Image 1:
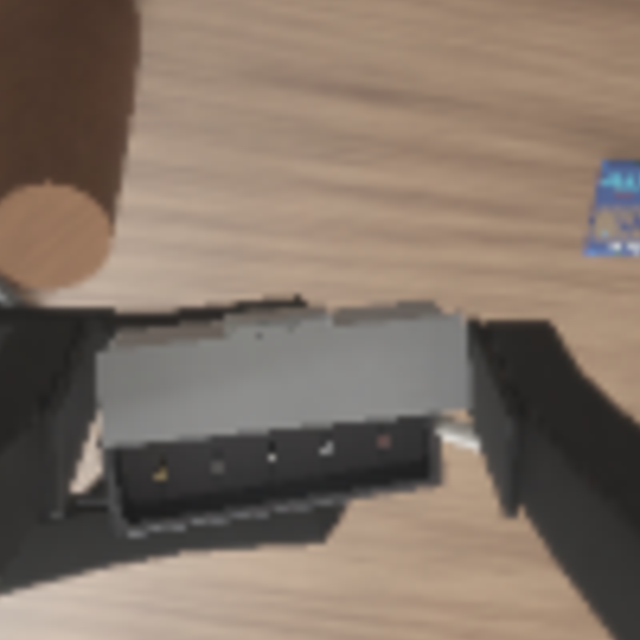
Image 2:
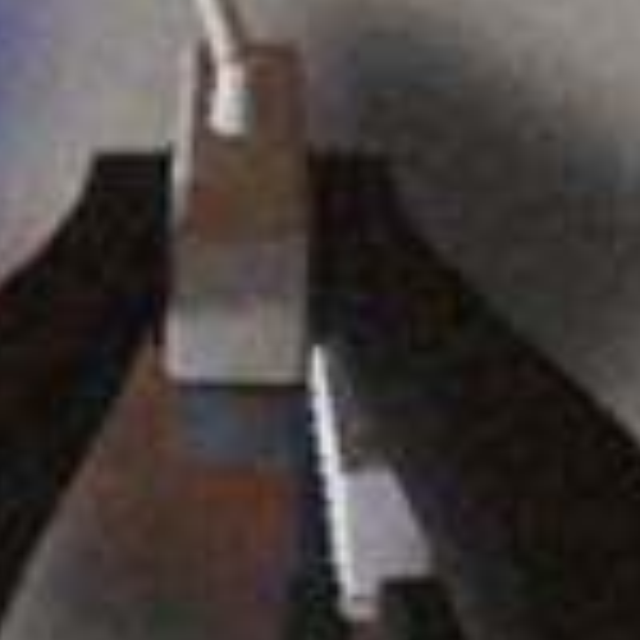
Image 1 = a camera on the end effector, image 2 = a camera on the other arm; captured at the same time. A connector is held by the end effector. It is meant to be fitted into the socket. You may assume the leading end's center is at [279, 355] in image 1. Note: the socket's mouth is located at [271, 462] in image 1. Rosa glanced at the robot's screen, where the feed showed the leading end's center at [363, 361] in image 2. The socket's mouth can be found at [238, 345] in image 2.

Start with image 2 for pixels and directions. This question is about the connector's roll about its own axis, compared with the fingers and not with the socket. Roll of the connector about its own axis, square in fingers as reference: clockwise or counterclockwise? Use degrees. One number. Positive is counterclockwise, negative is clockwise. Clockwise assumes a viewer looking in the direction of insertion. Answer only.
6
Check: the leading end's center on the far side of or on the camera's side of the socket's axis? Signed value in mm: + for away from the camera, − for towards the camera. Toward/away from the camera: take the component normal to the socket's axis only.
3.3
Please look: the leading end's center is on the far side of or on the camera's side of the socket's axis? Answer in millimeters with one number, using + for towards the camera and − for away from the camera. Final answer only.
-3.3
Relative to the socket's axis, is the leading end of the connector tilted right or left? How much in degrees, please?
6° left
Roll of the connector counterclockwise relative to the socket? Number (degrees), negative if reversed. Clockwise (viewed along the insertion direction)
-4
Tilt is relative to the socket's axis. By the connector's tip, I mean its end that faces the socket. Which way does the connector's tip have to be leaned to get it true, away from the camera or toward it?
Away
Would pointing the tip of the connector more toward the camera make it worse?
Yes
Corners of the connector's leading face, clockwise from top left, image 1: [114, 331], [436, 298], [443, 380], [123, 412]
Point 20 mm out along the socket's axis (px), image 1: [271, 525]
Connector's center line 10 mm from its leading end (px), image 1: [281, 370]
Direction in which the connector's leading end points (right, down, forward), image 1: [-0.01, -0.15, 0.99]
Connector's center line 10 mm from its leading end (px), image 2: [368, 440]
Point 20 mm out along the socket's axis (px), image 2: [235, 508]
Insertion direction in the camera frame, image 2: [0.02, -0.87, -0.49]
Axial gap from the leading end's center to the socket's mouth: 3.6 mm
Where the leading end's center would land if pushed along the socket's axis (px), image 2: [365, 330]
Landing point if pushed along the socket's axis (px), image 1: [279, 347]
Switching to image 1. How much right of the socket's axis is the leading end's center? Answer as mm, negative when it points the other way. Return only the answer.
0.9
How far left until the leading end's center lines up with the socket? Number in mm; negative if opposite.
0.9
